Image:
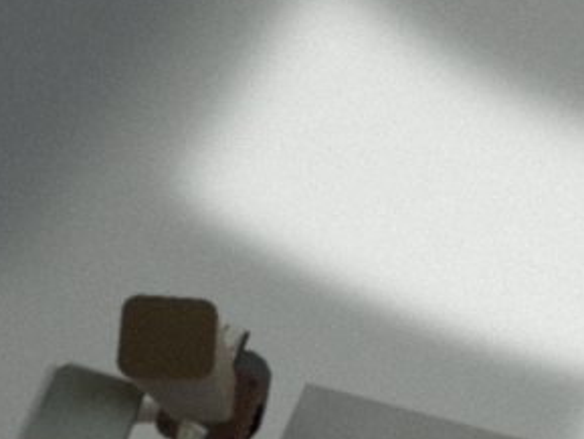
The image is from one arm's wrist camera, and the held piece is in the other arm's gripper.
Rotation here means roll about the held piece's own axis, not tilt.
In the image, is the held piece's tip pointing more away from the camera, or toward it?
toward

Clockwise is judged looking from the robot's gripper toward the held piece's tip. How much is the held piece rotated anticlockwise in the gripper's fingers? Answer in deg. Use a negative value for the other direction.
-16

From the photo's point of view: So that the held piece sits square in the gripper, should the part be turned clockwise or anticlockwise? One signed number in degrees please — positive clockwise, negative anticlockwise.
16
